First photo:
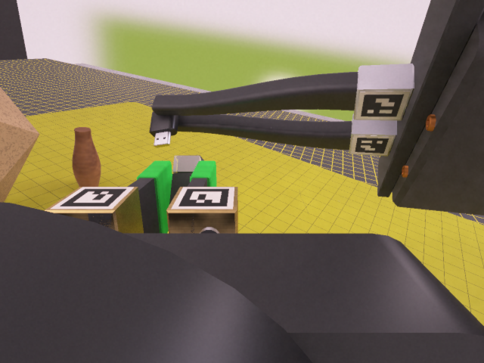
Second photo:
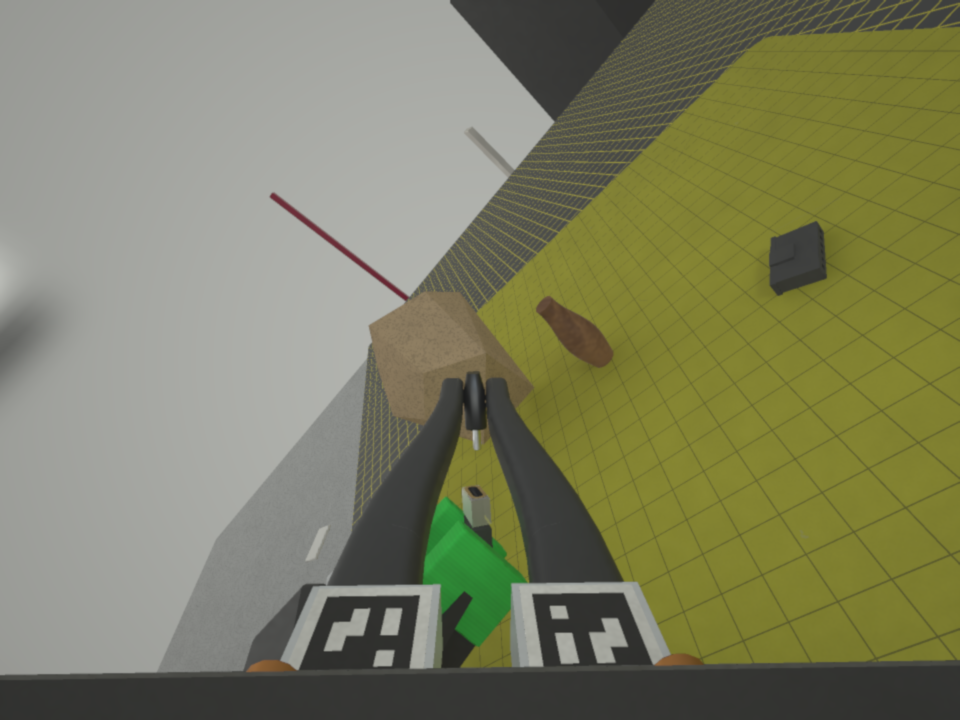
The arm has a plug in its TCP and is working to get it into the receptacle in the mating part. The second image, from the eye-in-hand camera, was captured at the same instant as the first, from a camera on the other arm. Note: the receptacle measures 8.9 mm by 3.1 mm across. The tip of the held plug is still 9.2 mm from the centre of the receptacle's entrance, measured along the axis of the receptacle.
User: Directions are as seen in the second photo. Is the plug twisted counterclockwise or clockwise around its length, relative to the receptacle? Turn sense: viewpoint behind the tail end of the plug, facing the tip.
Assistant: Clockwise
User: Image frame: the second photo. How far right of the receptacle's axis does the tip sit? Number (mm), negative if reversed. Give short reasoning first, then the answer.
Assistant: Tip at (477, 447), receptacle at (475, 491)
Gap along the axis ≈ 9.2 mm
Pushed straight in, it lands at (479, 474)
Its miss has a component of 5.2 px right
Scale that way ≈ 3.2 px/mm
Offset = 5.2 / 3.2 = 1.6 mm
Final answer: 1.6
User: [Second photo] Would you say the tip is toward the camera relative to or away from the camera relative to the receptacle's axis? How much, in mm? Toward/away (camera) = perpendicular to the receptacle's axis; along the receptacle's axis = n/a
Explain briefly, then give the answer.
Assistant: The second photo: tip at (477, 447), receptacle at (475, 491)
The first photo: tip at (161, 145), receptacle at (188, 157)
Let g be the gap along the axis, d the offset away from the second photo's camera, and s the offset to the right in the second photo
s ≈ 1.6 mm
In the second photo it looks 13.9 mm out along the axis: 0.94 g + 0.35 d = 13.9
In the first photo it looks -13.0 mm across the axis (right is positive): -0.9 d + 0.44 s = -13.0
Solving: g = 9.1 mm, d = 15.2 mm
Final answer: 15.2 mm away
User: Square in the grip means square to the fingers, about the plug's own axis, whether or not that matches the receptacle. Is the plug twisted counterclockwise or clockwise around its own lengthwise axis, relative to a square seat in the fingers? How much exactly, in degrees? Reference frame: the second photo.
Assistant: 0 deg
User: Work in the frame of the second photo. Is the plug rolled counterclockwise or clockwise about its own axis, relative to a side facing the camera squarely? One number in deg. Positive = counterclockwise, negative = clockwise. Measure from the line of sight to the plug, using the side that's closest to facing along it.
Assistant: -1
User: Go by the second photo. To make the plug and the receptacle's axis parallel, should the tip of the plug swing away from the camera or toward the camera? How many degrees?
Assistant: 0 deg
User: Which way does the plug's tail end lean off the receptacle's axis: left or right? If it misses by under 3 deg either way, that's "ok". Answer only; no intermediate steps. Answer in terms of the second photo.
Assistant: ok
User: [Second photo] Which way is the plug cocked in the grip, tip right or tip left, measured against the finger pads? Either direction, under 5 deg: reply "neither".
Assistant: neither
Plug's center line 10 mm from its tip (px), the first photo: (163, 128)
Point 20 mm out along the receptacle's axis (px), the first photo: (191, 120)
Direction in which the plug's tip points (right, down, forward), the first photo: [0.00, 0.92, -0.38]
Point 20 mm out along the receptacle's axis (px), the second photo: (471, 425)
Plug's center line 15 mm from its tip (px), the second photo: (474, 401)
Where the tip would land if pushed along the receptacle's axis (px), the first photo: (159, 163)
